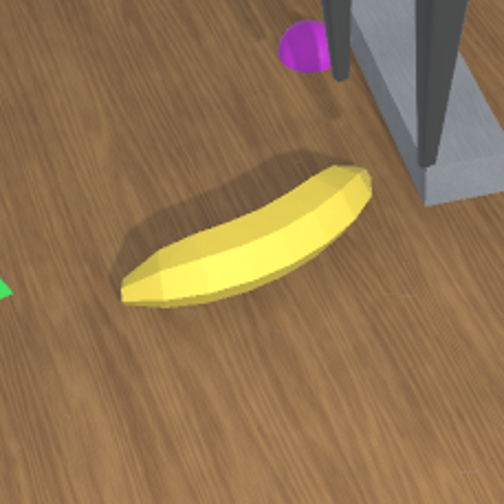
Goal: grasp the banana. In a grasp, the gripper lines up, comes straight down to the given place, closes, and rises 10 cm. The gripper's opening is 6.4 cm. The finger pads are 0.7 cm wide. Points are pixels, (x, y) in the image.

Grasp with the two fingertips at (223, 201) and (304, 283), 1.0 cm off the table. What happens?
It's held firmly, and lifts cleanly.
